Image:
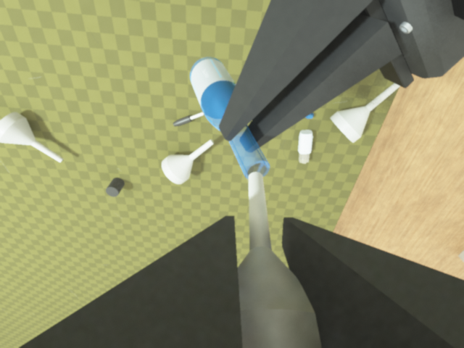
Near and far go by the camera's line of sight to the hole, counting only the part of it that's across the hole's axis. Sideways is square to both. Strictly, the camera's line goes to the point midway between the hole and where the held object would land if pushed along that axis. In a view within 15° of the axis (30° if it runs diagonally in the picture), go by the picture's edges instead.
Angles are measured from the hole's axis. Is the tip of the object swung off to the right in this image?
Yes.
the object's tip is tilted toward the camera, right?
no
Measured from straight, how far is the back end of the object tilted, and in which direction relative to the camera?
7°, toward the camera
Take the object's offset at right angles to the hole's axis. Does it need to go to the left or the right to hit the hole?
right
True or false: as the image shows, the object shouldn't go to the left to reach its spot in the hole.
True
